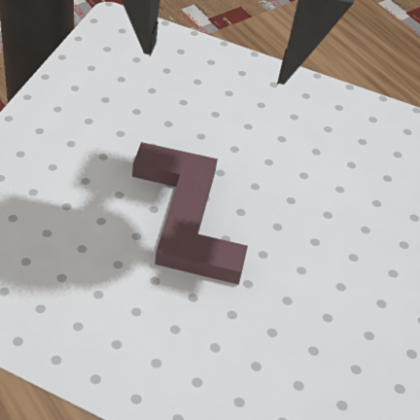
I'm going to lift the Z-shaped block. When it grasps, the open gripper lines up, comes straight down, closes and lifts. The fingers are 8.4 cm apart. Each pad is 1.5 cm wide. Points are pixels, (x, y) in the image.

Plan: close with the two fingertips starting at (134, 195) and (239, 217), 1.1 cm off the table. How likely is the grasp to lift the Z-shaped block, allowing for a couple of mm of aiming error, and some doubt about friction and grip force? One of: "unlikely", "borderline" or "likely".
likely
